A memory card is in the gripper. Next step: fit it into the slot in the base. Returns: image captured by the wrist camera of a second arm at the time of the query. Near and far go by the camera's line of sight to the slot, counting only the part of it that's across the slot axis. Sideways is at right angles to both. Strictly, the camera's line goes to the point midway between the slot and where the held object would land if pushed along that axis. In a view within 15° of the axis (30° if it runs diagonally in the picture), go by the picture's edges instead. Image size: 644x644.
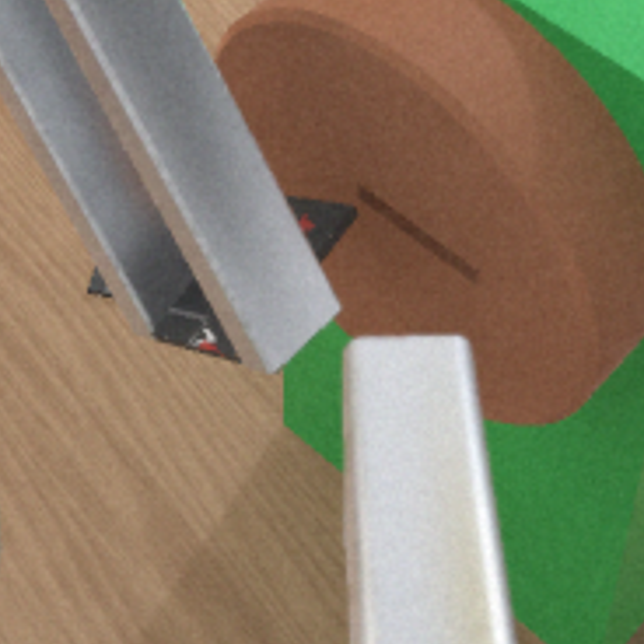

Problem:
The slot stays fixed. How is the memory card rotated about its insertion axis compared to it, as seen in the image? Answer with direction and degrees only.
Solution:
counterclockwise 35 degrees

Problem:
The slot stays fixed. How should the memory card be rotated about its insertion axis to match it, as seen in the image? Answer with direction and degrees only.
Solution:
clockwise 35 degrees

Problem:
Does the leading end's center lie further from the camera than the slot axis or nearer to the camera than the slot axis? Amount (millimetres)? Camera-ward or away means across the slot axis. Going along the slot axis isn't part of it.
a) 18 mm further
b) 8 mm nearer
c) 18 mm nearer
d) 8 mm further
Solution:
d

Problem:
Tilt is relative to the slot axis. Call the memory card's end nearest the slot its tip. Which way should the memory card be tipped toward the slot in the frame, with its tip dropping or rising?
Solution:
dropping

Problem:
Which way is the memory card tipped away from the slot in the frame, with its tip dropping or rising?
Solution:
rising

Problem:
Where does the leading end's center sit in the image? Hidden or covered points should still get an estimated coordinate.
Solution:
(312, 202)

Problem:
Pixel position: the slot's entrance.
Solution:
(416, 233)

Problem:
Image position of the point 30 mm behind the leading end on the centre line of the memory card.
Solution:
(202, 339)

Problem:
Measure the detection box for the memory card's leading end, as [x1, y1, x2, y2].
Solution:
[266, 191, 360, 213]

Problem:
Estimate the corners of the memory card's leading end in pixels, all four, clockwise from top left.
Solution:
(266, 191), (353, 204), (360, 213), (272, 200)

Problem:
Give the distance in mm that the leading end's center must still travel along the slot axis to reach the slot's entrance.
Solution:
7 mm

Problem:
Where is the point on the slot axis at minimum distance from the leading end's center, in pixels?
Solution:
(390, 258)

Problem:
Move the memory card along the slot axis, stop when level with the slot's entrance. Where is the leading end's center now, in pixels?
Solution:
(338, 178)
